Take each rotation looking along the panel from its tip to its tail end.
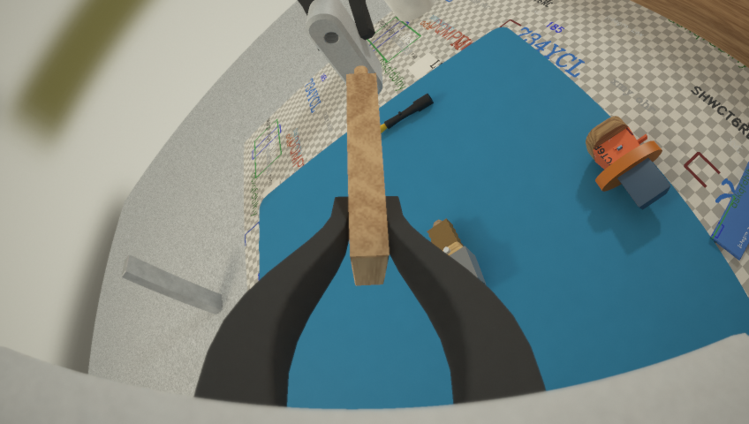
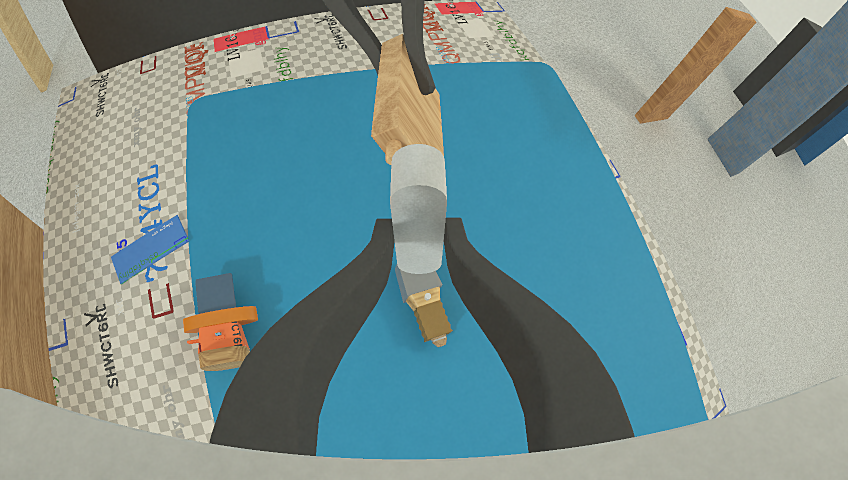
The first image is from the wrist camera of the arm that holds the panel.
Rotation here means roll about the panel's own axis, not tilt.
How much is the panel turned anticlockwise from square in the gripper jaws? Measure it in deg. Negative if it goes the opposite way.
+0.1
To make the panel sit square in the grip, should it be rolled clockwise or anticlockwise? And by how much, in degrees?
clockwise, 0.1°
